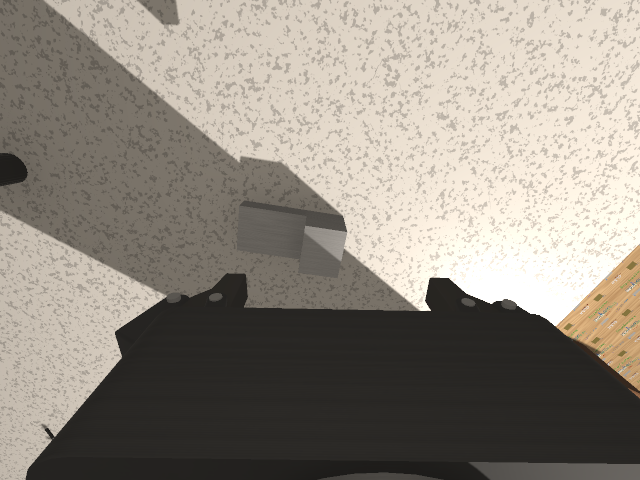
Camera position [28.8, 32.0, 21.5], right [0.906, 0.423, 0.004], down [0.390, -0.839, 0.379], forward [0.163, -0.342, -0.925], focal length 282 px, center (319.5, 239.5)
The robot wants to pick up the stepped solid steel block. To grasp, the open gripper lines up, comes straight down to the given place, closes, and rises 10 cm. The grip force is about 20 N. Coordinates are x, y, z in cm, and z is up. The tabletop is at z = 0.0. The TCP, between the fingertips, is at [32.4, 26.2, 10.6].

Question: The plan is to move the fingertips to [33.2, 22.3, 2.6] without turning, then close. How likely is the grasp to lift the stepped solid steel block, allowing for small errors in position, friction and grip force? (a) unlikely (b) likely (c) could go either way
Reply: a

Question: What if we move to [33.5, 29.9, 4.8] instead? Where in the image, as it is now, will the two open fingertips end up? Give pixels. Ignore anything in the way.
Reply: [307, 192] and [442, 196]

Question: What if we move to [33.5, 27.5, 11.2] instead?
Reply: [278, 279] and [470, 283]

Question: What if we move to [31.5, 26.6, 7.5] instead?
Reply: [246, 243] and [397, 247]

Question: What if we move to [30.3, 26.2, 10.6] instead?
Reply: [202, 269] and [388, 273]

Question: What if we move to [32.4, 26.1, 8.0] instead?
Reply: [257, 261] and [408, 265]

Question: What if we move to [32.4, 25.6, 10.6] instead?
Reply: [242, 297] and [419, 301]

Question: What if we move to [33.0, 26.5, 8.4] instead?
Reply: [270, 263] and [426, 266]

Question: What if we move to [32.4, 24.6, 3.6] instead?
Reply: [262, 251] and [379, 254]
